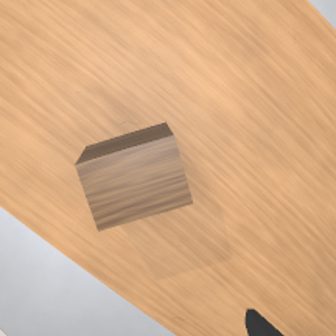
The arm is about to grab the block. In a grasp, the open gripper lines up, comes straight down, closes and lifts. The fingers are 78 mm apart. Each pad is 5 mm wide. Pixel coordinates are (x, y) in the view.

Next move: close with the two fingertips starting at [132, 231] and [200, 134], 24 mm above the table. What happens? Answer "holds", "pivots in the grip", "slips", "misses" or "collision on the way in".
slips
